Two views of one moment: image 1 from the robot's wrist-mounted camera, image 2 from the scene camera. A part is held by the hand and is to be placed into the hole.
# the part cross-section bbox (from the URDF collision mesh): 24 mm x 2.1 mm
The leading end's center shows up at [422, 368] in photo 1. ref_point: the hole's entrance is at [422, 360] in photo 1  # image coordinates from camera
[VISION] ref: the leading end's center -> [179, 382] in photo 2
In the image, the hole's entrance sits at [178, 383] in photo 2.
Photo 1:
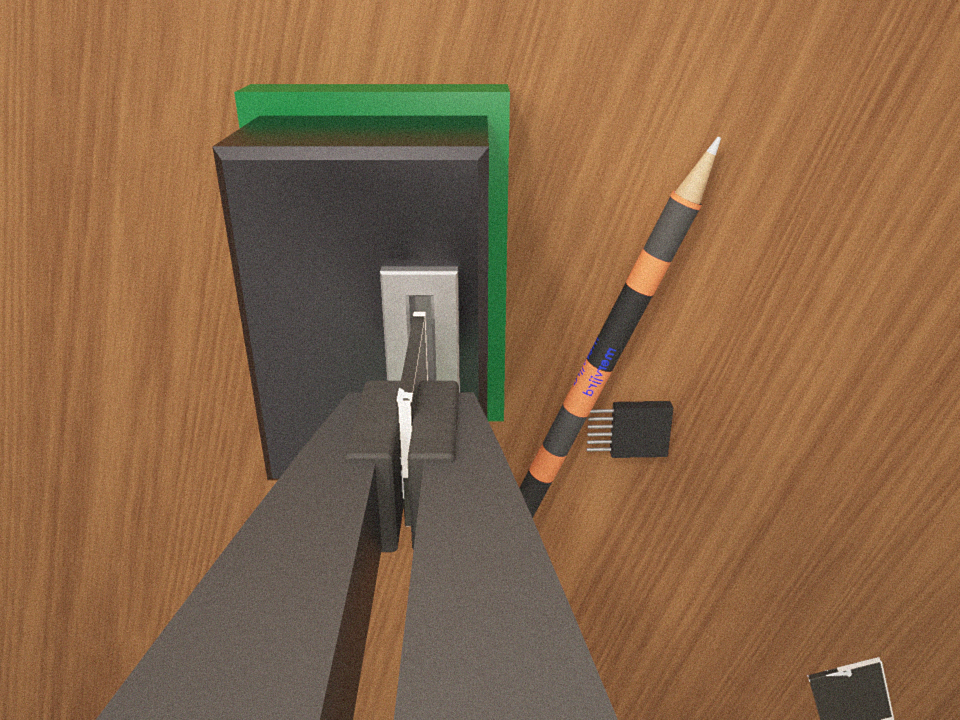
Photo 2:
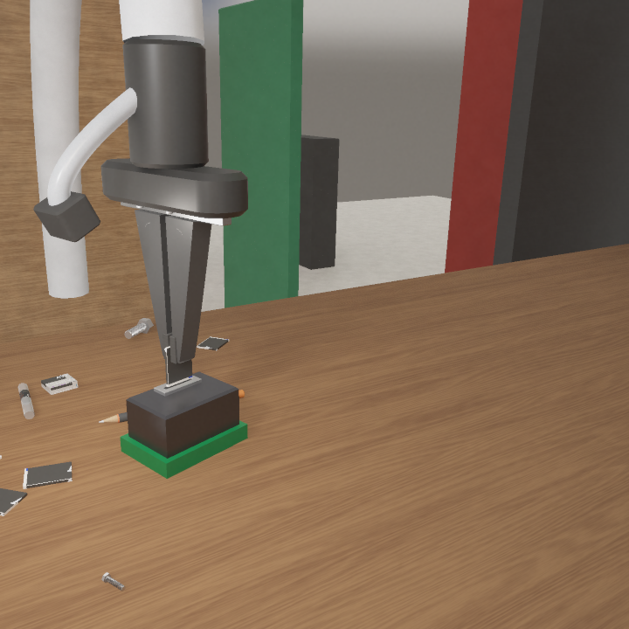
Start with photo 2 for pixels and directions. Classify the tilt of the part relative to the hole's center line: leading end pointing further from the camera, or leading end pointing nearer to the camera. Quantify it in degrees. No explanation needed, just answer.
0 degrees
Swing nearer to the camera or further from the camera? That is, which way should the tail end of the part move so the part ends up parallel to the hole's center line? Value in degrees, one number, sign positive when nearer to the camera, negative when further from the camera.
0
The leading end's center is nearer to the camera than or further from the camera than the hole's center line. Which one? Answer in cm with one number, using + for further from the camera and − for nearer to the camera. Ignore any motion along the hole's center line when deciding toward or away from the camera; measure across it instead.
0.1
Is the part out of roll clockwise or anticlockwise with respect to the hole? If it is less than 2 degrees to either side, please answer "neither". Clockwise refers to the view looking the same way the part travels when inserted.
neither
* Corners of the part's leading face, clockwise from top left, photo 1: [414, 311], [425, 311], [429, 421], [419, 421]
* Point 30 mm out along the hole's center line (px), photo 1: [409, 449]
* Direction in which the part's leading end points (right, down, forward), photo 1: [0.00, -0.47, 0.89]
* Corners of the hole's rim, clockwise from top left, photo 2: [162, 387], [189, 377], [192, 378], [166, 388]
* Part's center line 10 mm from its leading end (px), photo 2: [179, 370]
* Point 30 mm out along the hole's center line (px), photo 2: [176, 347]
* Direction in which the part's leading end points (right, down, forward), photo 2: [-0.02, 0.95, 0.31]
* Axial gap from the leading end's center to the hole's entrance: 0.0 cm
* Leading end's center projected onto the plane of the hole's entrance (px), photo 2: [179, 382]
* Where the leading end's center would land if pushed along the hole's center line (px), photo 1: [422, 367]
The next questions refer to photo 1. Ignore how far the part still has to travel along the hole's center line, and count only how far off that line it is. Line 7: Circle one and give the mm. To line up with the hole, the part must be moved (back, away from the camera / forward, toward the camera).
Forward, toward the camera, 2 mm
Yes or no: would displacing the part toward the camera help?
Yes
